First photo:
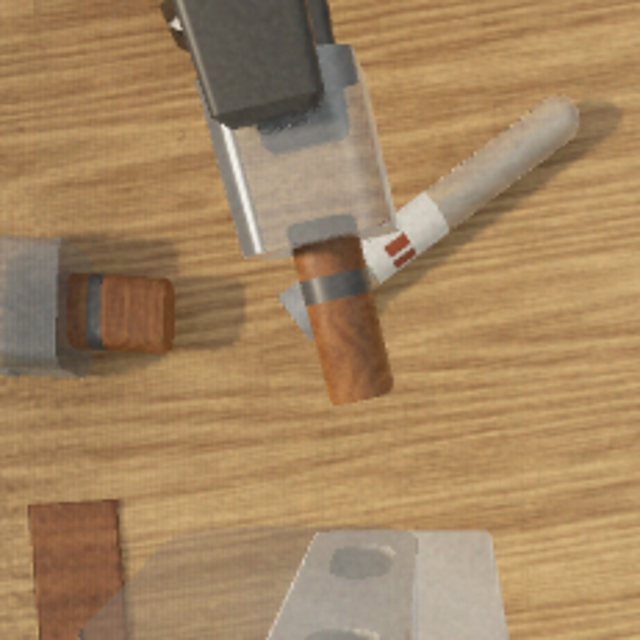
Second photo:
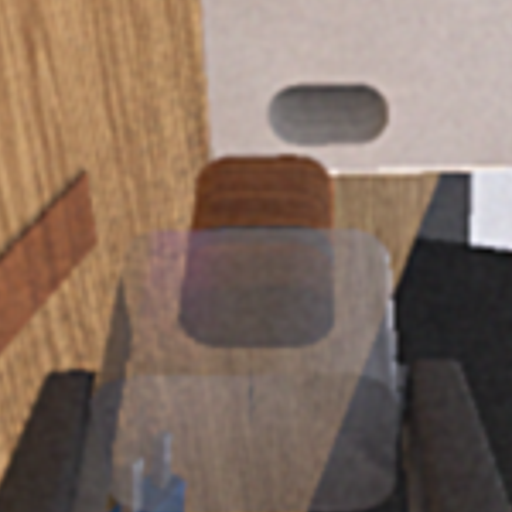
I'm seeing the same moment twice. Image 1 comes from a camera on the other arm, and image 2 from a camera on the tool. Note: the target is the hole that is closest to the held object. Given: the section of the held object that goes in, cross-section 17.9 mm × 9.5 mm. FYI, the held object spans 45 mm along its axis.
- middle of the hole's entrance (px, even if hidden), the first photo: [361, 561]
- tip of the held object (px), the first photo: [363, 395]
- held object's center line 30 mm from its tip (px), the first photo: [313, 191]
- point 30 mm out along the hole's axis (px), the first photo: [354, 365]
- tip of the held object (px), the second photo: [265, 183]
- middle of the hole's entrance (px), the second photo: [328, 115]
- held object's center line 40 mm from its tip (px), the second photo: [250, 411]
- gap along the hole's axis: 24.6 mm
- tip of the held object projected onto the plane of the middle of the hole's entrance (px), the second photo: [270, 113]
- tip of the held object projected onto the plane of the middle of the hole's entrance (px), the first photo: [368, 545]
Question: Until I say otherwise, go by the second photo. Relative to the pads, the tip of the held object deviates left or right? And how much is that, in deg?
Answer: right, 1 degree
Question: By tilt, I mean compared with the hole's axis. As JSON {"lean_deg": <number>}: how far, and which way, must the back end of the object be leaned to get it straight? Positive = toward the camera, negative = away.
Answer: {"lean_deg": 12}
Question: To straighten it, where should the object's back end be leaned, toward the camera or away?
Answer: It should be leaned toward the camera.
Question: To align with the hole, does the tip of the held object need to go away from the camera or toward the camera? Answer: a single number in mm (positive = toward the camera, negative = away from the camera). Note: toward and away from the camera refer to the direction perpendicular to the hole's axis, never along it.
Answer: -0.1
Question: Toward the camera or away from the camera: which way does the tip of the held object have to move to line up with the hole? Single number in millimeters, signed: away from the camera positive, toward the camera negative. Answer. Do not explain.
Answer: 0.1
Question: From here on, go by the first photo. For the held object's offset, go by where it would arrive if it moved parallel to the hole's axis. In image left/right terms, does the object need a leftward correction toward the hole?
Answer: Yes
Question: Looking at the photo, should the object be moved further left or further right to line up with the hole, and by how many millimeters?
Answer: Further left, 1.2 mm
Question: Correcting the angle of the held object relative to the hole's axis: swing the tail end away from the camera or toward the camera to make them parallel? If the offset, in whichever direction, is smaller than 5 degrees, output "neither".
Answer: neither
